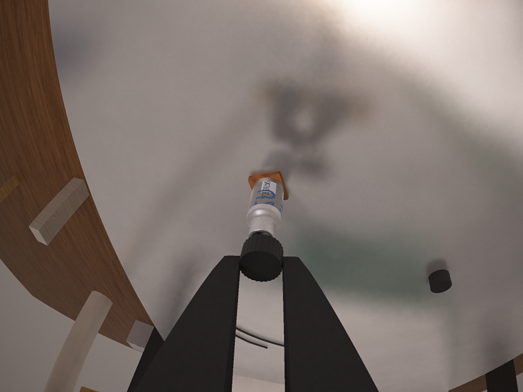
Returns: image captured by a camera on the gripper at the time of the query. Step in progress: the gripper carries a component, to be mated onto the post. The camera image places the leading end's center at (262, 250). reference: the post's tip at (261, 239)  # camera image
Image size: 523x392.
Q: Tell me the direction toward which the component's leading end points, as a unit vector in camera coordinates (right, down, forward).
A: [0.11, -0.50, 0.86]

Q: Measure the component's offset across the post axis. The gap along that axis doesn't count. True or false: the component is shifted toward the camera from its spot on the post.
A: True

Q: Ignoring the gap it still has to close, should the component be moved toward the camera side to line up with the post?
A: No

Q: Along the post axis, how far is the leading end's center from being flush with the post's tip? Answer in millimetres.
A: 9.1 mm

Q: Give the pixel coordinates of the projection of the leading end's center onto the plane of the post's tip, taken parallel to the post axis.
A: (264, 237)

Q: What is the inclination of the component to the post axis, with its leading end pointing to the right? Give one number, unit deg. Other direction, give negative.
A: +1.0

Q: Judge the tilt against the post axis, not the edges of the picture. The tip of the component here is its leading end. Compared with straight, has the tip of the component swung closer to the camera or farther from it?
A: farther

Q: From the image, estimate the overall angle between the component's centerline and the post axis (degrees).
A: 8.1 deg
